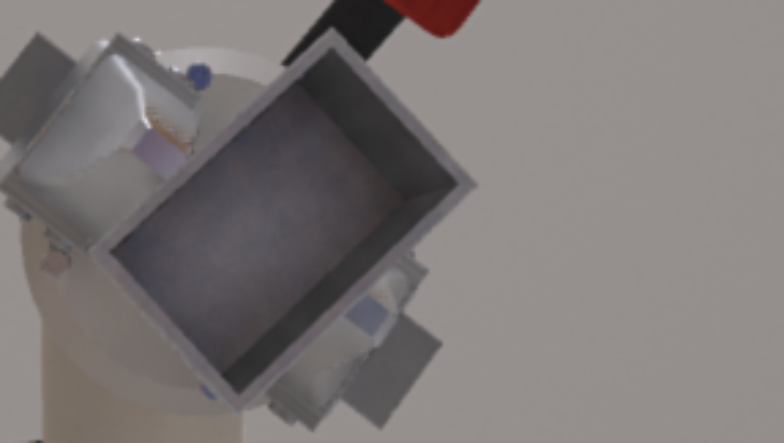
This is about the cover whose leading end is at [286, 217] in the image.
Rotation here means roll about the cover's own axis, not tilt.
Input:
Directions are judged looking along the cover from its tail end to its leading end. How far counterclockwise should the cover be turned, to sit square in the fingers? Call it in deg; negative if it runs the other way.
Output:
-10
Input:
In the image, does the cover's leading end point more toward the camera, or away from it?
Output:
Toward
